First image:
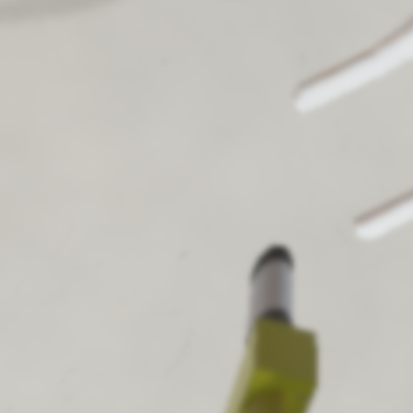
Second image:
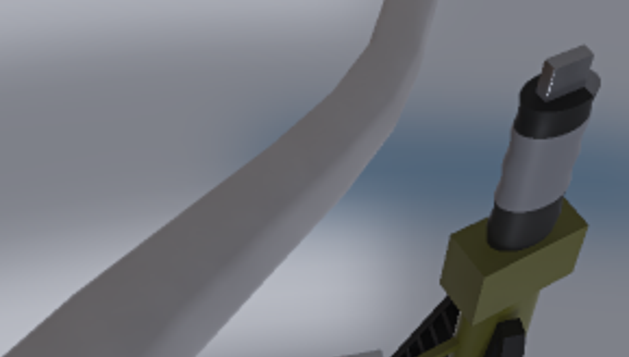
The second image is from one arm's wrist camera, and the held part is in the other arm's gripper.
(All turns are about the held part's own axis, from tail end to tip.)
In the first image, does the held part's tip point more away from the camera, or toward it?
Away

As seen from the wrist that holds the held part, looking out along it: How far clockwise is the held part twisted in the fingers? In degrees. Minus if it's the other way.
15.9

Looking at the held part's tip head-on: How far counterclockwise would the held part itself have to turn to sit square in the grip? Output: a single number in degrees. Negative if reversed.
-15.9

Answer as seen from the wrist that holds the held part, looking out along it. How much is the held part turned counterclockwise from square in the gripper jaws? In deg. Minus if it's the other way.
-15.9
